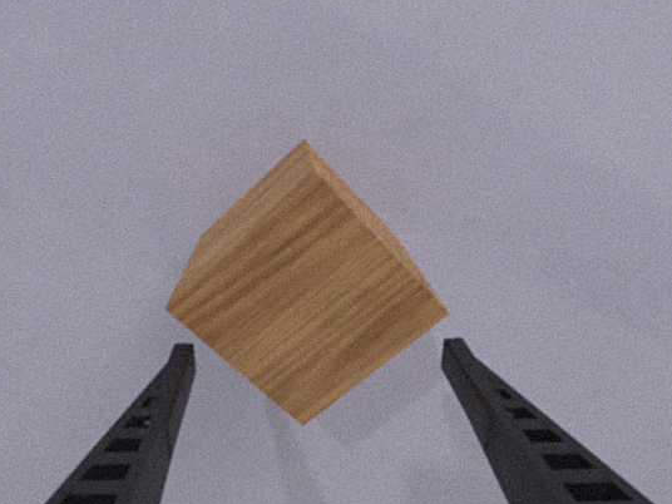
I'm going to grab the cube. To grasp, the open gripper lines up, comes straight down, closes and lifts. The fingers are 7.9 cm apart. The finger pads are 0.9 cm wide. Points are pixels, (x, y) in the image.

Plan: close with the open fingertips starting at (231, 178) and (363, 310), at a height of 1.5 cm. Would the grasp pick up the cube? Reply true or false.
true
